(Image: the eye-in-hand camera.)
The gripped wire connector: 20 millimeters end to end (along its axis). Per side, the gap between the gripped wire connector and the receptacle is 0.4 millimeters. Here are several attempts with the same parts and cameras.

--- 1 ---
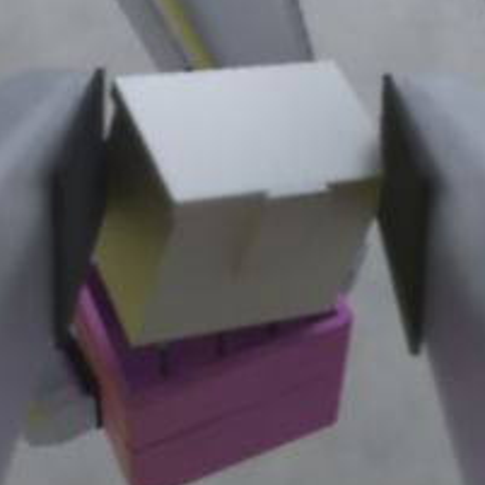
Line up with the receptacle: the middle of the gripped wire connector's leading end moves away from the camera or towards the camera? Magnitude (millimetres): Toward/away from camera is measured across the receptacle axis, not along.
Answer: 0 mm
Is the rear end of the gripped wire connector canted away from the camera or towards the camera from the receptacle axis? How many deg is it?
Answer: away, 11°
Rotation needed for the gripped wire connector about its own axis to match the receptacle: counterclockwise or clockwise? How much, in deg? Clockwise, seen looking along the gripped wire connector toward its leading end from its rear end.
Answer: counterclockwise, 1°
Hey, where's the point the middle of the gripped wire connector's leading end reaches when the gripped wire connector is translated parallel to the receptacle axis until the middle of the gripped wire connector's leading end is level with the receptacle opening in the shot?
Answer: (206, 291)

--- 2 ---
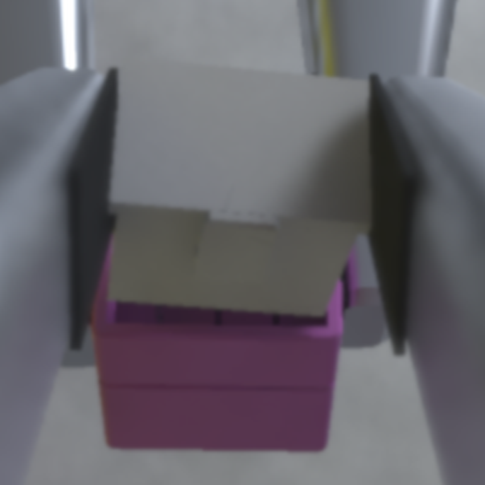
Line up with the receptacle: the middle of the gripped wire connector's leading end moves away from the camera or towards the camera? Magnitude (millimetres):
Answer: 0 mm
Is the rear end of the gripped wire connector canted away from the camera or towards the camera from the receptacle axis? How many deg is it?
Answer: towards, 8°
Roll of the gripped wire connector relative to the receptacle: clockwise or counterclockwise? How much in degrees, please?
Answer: 0°
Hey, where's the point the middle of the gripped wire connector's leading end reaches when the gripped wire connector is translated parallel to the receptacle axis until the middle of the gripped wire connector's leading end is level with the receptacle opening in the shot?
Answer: (219, 260)

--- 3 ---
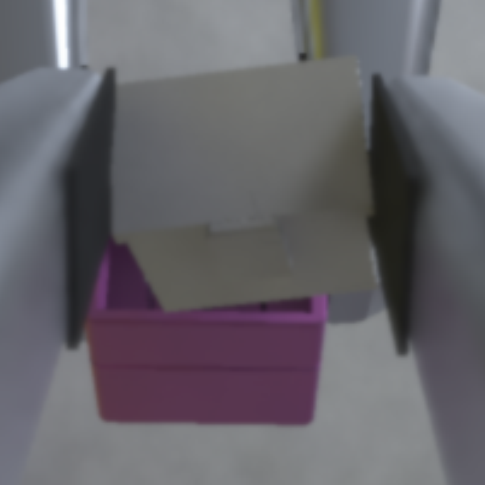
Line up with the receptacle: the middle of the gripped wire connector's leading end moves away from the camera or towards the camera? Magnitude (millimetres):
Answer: away, 2 mm
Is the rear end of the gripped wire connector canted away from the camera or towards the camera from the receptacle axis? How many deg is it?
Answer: towards, 9°
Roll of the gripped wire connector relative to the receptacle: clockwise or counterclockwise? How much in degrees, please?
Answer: counterclockwise, 3°
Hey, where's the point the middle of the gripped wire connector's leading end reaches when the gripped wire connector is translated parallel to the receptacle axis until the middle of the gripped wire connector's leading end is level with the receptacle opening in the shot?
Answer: (265, 262)

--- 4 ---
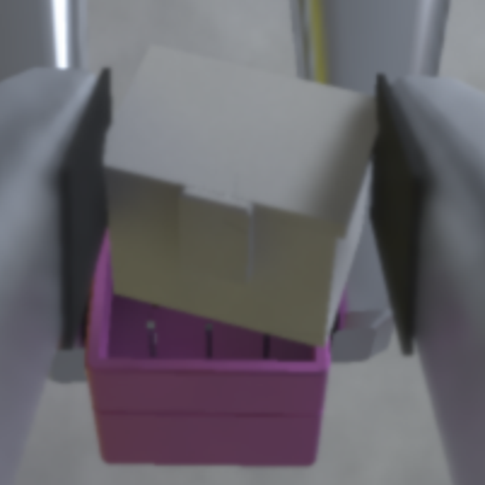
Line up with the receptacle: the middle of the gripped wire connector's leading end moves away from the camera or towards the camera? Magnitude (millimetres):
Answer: away, 1 mm
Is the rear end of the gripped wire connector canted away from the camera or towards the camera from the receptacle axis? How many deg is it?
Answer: away, 5°
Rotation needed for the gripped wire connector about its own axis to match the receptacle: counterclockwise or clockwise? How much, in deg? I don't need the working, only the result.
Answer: counterclockwise, 16°
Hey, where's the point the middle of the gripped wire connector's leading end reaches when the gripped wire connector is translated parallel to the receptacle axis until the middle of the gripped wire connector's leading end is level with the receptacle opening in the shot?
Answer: (239, 301)

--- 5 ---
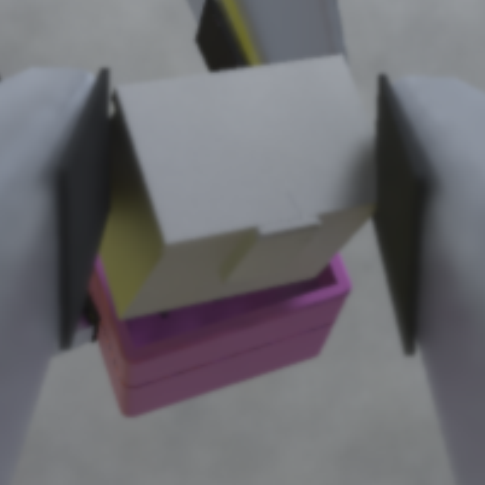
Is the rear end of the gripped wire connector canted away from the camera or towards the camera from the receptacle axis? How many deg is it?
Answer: away, 6°
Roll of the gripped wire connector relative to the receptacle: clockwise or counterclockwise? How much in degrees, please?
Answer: clockwise, 1°
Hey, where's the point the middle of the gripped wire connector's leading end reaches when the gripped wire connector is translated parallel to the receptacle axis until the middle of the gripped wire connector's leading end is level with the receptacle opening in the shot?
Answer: (195, 245)
